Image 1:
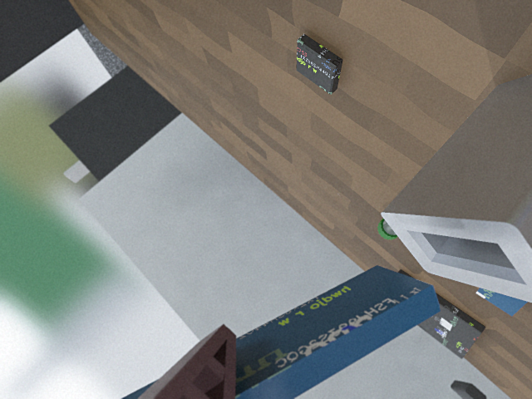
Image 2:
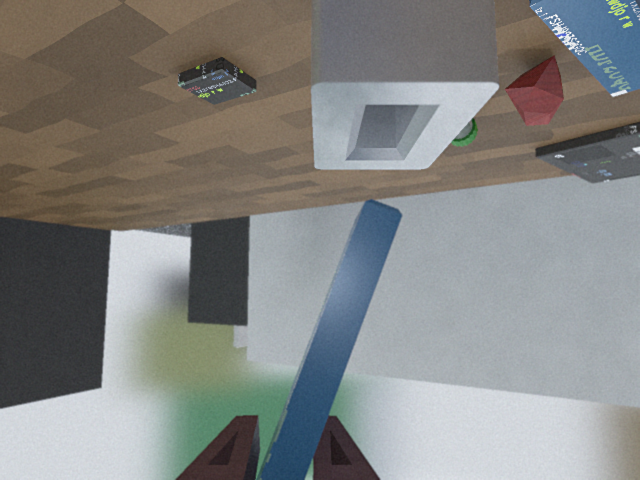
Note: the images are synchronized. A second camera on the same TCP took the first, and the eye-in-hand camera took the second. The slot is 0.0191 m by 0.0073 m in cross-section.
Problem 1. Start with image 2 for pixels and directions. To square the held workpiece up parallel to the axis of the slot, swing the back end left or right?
Right
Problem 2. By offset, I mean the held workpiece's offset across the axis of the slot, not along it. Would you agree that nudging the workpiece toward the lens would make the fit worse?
No
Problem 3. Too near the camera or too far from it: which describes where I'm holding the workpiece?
Too far from it.
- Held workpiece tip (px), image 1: (408, 284)
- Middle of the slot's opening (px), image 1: (458, 253)
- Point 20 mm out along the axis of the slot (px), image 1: (399, 327)
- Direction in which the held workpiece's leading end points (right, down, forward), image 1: [0.89, -0.37, 0.25]
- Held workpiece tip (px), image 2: (377, 212)
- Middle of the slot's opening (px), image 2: (384, 137)
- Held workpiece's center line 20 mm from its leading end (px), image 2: (333, 330)
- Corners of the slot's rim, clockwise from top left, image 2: (367, 110), (423, 110), (396, 157), (355, 157)
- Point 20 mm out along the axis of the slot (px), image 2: (386, 268)
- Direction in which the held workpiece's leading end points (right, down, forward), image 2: [0.36, -0.93, 0.09]
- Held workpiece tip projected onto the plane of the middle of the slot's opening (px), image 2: (376, 149)
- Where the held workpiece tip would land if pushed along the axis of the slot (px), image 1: (437, 248)
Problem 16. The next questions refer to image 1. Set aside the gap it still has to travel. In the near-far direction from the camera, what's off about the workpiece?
It's too far from the camera.
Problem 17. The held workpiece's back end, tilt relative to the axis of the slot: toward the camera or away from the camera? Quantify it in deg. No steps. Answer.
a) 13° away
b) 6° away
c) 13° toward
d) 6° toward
c
